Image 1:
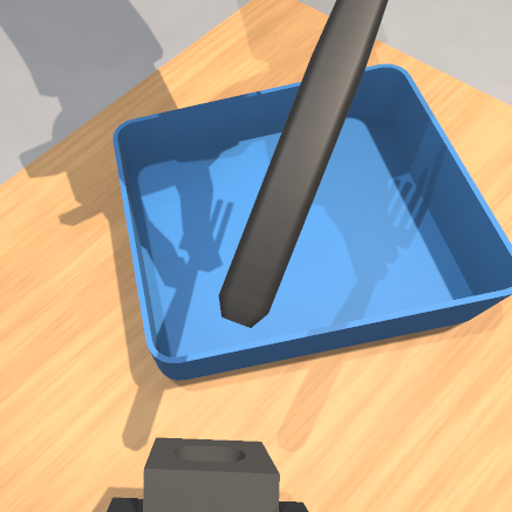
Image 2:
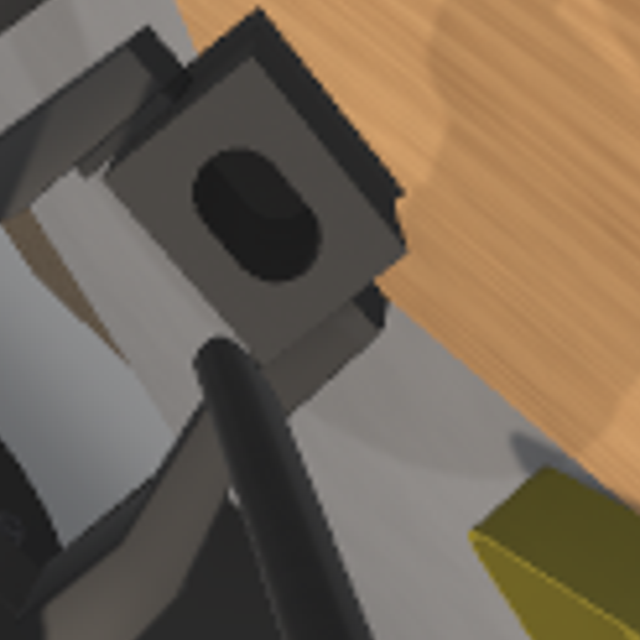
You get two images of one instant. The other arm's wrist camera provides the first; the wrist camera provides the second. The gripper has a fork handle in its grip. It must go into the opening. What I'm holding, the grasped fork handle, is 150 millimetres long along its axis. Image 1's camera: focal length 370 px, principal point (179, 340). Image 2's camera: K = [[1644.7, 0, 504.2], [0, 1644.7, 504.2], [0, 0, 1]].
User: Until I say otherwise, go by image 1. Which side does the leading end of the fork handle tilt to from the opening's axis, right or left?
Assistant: Left
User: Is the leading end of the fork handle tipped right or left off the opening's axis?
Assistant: Left
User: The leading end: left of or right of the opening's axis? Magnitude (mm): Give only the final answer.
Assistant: Right, 5 mm
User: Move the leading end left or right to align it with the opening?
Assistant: Left
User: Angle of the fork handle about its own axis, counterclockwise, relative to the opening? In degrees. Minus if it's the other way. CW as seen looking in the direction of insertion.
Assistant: -7.3
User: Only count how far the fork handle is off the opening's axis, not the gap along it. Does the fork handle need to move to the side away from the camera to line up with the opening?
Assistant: Yes
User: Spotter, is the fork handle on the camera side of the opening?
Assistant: Yes
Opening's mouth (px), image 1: (209, 453)
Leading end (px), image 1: (236, 322)
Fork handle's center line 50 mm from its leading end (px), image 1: (326, 91)
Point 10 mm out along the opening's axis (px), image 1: (210, 410)
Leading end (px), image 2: (228, 361)
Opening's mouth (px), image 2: (257, 216)
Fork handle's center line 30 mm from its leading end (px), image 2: (297, 551)
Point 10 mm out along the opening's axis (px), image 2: (256, 236)
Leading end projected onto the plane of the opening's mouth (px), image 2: (237, 285)
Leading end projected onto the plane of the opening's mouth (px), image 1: (232, 465)
